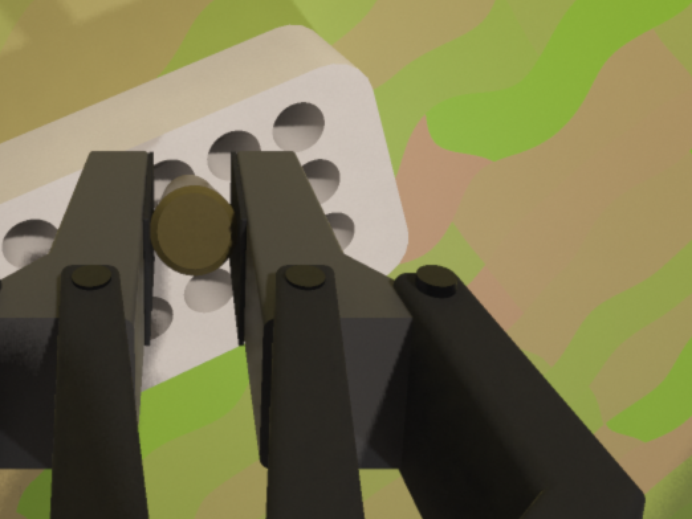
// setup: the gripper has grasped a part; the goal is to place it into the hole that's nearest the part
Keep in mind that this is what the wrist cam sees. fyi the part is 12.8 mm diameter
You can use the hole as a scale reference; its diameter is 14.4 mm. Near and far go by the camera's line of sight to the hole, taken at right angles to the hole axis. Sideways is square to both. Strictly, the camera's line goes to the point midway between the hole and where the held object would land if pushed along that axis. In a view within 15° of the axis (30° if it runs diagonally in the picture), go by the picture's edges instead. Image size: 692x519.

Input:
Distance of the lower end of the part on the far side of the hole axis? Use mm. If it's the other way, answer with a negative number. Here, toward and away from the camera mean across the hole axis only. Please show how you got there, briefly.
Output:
Tip at [189, 202], hole at [168, 184]
Gap along the axis ≈ 13.4 mm
Pushed straight in, it lands at [174, 173]
Its miss has a component of 7.2 px to the near side
Scale that way ≈ 3.36 px/mm
Offset = 7.2 / 3.36 = 2.1 mm
Answer: -2.1

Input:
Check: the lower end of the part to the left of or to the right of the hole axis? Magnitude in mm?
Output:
2.7 mm right

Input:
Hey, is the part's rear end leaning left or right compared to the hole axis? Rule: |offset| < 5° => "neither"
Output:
neither

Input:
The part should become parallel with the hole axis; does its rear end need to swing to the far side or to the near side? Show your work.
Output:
If it were straight, the part would be seen about 36° from end-on
It's seen about 3° from end-on
Its rear end leans 36 - 3 = 33° to the near side, so its tip points to the far side
Answer: Far side

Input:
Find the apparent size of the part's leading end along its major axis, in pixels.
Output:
46

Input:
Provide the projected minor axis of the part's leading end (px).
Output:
45

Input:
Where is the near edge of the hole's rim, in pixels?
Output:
[157, 162]

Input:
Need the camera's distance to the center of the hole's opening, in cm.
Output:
20.9 cm

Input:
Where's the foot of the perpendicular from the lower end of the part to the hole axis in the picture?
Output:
[182, 214]
